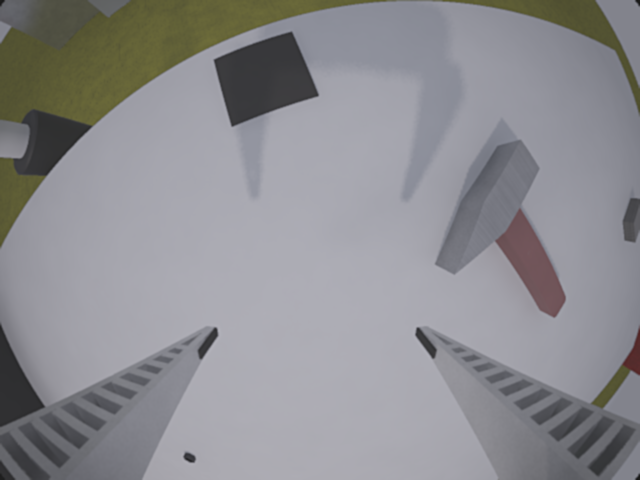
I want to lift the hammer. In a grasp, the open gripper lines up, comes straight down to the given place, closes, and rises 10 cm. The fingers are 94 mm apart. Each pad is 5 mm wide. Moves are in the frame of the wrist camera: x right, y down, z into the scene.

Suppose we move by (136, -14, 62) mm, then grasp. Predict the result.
A finger hits the hammer on the way in.

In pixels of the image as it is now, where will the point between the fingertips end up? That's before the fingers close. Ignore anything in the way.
(485, 276)

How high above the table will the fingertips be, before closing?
15 mm

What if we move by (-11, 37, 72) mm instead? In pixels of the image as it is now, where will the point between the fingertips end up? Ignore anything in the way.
(304, 344)

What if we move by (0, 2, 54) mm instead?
(318, 307)

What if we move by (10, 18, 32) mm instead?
(334, 342)

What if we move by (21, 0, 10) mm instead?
(359, 328)

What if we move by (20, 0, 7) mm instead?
(358, 330)

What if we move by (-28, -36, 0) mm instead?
(254, 257)

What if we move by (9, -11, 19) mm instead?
(334, 303)

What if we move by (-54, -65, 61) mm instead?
(241, 208)
